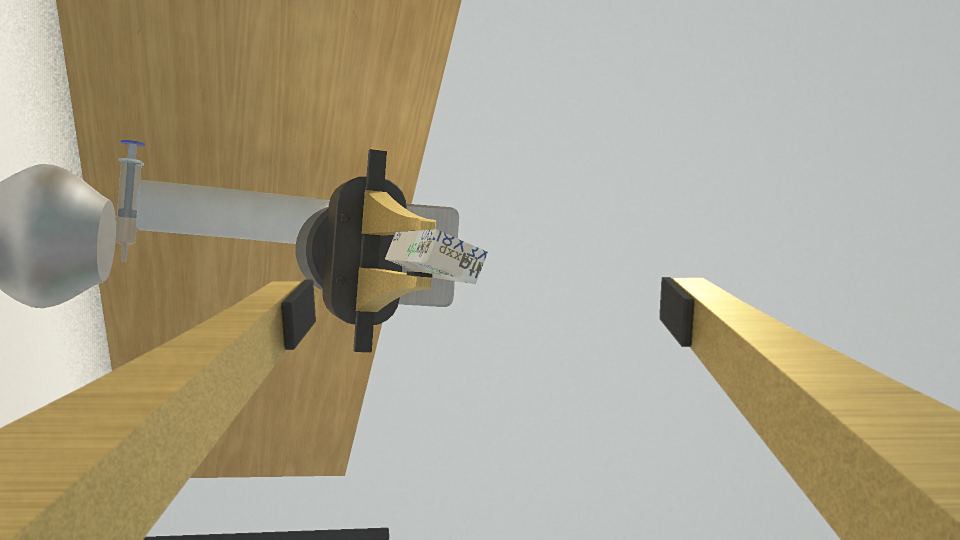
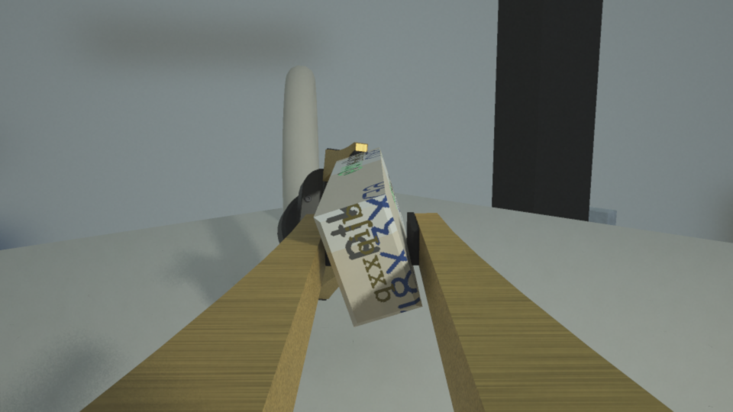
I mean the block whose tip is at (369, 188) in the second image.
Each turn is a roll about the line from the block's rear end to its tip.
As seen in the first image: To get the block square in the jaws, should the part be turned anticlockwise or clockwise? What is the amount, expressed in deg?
anticlockwise, 18 deg
